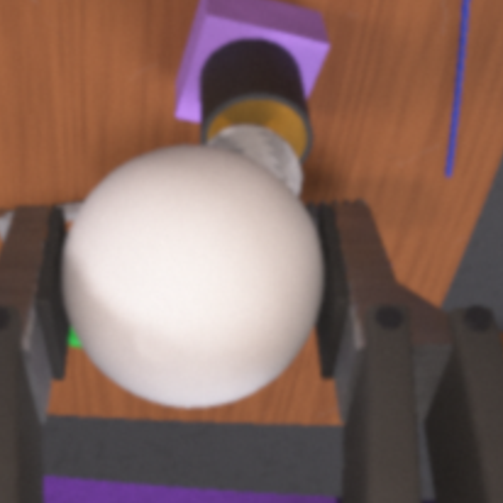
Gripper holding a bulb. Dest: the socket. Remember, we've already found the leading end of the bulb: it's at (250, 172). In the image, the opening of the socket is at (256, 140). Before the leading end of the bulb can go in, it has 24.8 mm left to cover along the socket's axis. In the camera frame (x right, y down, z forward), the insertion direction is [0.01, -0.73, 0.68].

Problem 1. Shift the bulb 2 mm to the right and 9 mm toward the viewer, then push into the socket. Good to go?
No. That move goes the wrong way. Swing the bulb's back end 12° to the right and 21° away from the viewer, pivoting on its leading end. Shift the bulb 2 mm to the right and 9 mm away from the viewer. Then push it straight in.
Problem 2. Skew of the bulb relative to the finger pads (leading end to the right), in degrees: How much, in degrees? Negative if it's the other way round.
15
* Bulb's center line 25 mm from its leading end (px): (228, 211)
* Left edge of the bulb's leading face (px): (203, 173)
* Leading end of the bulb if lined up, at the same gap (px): (263, 200)
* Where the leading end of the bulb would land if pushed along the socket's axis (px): (244, 113)
